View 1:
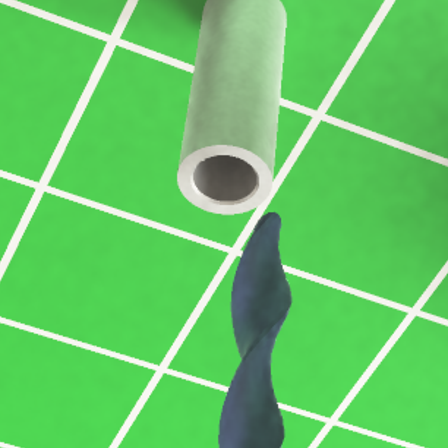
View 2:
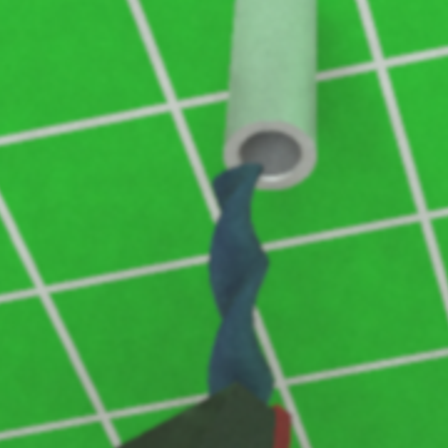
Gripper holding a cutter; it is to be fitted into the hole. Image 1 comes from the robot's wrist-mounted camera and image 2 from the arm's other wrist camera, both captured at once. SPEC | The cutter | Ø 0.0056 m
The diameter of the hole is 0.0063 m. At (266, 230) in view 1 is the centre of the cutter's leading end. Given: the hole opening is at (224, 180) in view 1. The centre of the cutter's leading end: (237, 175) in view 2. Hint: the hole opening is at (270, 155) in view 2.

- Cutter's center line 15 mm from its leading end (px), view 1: (257, 361)
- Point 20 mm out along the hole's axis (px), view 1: (205, 337)
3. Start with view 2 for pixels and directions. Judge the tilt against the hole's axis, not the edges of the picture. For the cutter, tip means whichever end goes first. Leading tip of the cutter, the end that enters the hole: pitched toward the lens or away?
Away
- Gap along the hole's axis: 0.0068 m
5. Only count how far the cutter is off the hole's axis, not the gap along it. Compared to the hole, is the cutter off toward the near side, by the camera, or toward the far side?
Toward the near side, 3.3 mm.
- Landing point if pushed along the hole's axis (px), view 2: (240, 129)
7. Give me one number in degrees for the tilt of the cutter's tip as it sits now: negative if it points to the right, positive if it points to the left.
+3°
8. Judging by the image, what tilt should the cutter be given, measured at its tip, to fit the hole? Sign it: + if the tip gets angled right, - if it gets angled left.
3°
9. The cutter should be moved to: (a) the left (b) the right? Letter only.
b
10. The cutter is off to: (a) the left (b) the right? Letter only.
a
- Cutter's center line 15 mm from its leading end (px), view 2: (239, 285)
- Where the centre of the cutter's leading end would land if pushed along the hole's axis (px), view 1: (271, 180)
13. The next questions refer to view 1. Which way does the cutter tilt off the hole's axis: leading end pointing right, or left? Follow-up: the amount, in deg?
Left, 1 degree
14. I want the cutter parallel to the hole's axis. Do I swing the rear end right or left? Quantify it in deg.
Left, 1 degree
